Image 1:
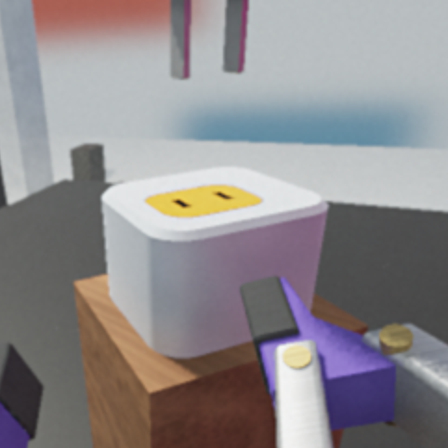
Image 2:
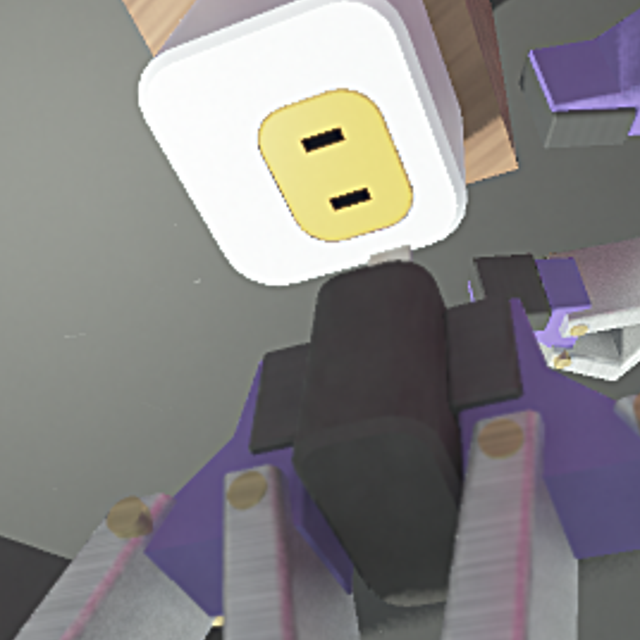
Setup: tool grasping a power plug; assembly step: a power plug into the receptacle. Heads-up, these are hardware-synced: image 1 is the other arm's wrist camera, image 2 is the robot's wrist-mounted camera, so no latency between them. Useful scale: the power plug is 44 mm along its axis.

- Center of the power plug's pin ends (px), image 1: (206, 76)
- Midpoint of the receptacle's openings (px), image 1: (202, 199)
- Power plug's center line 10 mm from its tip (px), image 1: (208, 21)
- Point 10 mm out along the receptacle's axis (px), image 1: (203, 161)
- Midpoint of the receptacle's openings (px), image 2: (336, 170)
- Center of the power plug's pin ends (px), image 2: (404, 284)
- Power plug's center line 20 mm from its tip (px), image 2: (403, 375)
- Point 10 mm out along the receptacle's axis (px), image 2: (331, 198)
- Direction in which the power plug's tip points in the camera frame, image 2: [0.05, -0.60, 0.80]
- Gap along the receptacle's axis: 3.11 cm
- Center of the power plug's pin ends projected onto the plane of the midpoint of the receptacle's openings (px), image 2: (410, 182)
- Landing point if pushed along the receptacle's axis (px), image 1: (202, 216)
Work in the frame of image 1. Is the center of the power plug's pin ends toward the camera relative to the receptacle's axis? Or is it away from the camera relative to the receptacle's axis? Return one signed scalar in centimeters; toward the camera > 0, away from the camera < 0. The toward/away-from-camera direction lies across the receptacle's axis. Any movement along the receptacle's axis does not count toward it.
1.34
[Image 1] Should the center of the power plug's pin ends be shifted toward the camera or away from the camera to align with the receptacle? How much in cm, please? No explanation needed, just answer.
1.34 cm away
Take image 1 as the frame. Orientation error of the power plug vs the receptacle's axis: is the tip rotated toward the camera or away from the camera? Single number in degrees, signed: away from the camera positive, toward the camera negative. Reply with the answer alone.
1
